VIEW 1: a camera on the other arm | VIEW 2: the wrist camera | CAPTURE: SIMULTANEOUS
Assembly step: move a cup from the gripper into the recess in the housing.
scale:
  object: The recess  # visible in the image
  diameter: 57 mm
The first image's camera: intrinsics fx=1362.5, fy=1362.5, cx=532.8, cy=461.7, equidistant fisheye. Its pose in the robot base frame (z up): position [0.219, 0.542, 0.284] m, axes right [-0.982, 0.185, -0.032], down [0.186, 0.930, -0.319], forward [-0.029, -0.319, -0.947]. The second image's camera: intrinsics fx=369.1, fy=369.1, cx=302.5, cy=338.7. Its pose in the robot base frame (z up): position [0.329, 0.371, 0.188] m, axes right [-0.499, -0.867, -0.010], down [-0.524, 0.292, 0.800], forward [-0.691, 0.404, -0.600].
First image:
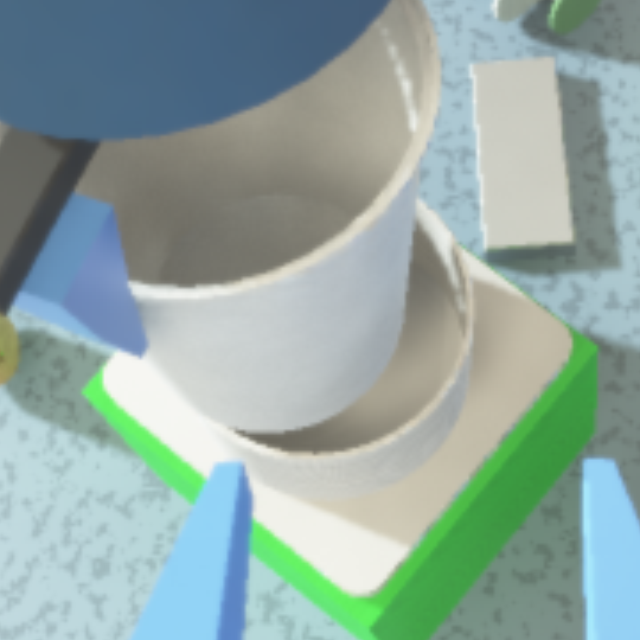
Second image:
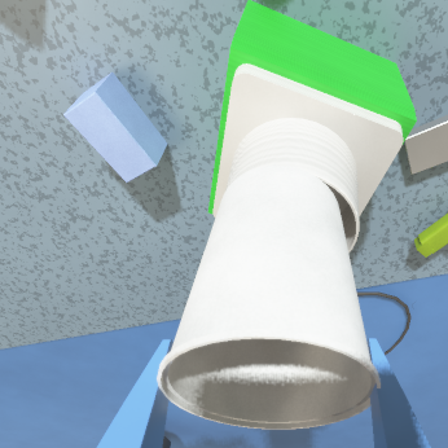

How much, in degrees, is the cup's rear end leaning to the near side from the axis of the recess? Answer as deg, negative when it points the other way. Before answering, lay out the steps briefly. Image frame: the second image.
If it were straight, the cup would be seen about 43° from end-on
It's seen about 40° from end-on
Its rear end leans 43 - 40 = 3° to the near side, so its tip points to the far side
So: 3
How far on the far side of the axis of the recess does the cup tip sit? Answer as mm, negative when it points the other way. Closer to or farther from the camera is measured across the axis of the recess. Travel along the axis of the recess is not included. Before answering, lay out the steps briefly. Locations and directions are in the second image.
The second image: tip at (280, 220), recess at (289, 231)
The first image: tip at (273, 307), recess at (317, 307)
Let g be the gap along the axis, d the offset away from the second image's camera, and s the offset to the right in the second image
s ≈ -4.3 mm
In the second image it looks -3.8 mm out along the axis: 0.69 g + 0.72 d + 0.01 s = -3.8
In the first image it looks 1.9 mm out along the axis: 0.36 g - 0.62 d + 0.7 s = 1.9
Solving: g = 1.8 mm, d = -6.9 mm
So: -6.9
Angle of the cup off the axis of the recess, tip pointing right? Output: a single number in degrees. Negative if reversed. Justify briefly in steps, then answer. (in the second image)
Tip at (280, 220)
50 mm back along its center line: (274, 320)
If it were straight, that would be at (269, 323)
The difference has a component of 5.7 px right
At about 2.93 px/mm, that's 5.7 / 2.93 = 1.9 mm
Its rear end leans asin(1.9 / 50) = 2° that way, so its tip points left
So: -2
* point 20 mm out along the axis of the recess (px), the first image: (307, 267)
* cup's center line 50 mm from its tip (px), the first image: (232, 178)
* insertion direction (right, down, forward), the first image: [-0.07, 0.24, 0.97]
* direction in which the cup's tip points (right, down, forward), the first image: [-0.05, 0.30, 0.95]
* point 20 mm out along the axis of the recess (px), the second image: (286, 267)
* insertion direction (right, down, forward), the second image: [0.05, -0.87, 0.50]
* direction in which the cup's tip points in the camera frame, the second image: [0.01, -0.85, 0.53]
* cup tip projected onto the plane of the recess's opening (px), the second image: (280, 217)
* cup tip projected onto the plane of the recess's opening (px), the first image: (274, 310)
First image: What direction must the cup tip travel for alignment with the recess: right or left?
right
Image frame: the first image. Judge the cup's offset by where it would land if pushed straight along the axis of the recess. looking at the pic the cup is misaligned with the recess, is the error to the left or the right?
to the left
